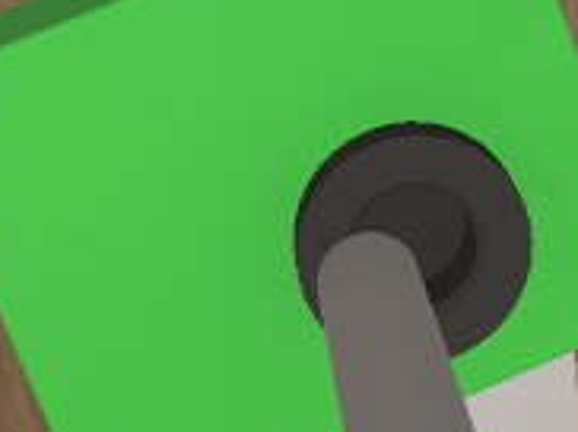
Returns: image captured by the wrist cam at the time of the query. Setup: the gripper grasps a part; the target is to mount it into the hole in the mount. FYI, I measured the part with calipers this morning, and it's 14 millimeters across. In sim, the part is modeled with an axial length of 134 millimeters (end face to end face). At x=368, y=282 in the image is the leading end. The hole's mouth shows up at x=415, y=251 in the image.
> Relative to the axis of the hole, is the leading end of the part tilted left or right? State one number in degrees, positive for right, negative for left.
0.0
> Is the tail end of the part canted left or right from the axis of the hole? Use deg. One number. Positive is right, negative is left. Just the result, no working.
0.0
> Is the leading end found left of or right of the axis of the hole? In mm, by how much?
Left, 7.5 mm
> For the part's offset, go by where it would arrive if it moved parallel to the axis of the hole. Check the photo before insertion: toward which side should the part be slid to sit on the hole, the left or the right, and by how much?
The right, 7.5 mm
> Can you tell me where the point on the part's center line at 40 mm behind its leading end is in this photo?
x=398, y=396
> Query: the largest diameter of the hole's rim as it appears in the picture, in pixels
127 px
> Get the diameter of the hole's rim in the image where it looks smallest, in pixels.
119 px
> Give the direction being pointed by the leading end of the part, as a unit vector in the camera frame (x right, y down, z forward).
[-0.17, -0.11, 0.98]
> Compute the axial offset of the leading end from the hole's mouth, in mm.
7.8 mm
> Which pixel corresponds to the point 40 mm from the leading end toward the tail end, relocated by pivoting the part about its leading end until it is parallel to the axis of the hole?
x=398, y=396
